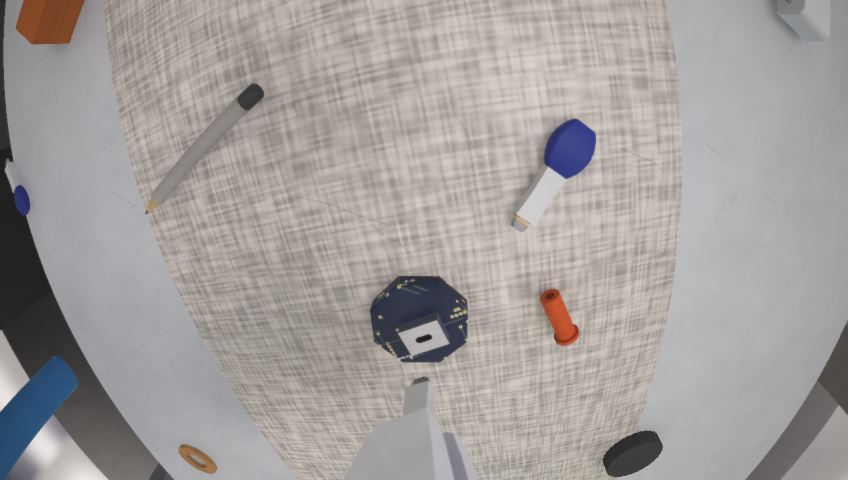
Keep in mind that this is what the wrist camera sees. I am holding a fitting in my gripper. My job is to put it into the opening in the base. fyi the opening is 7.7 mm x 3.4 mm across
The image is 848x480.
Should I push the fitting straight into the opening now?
Yes. It's lined up and straight, so push it straight in.
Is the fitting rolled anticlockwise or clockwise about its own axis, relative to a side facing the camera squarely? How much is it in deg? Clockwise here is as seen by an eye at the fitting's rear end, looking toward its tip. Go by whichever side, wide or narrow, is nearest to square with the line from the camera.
27° anticlockwise
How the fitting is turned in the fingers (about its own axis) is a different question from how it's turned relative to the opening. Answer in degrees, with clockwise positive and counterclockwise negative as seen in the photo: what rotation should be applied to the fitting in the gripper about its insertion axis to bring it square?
-9°
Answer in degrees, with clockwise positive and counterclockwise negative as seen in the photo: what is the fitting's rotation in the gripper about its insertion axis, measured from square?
+9°
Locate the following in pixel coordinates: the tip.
(421, 379)
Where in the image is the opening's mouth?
(423, 338)
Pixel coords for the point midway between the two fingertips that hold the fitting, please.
(419, 431)
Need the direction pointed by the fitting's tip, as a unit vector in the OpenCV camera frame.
[0.04, -0.38, 0.93]
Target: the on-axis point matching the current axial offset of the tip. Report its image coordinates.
(421, 379)
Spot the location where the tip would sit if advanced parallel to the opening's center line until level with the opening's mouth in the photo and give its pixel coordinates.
(423, 338)
